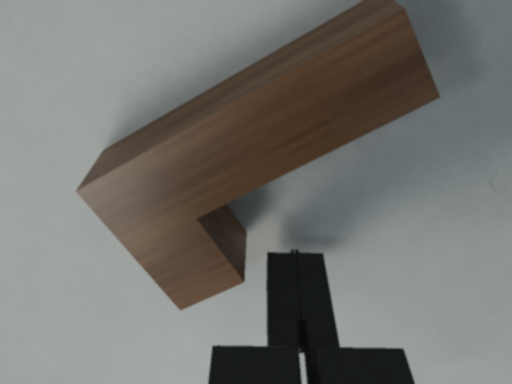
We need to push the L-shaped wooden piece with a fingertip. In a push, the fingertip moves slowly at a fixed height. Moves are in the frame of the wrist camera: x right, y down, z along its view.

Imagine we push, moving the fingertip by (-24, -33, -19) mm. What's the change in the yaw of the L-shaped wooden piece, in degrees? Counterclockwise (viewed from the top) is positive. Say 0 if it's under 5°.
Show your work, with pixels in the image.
The push goes from (293, 264) to (195, 134).
In the image, it goes mostly up.
The center of mass is at (235, 154). Projected to the push's height, it's at (235, 148).
The push's line passes left of the center of mass.
Pushing up, left of the center of mass, turns it clockwise.
Answer: -27

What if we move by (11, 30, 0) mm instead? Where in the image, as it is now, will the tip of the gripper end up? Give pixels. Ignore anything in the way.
(333, 373)

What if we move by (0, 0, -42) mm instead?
(311, 298)

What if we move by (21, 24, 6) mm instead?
(363, 343)
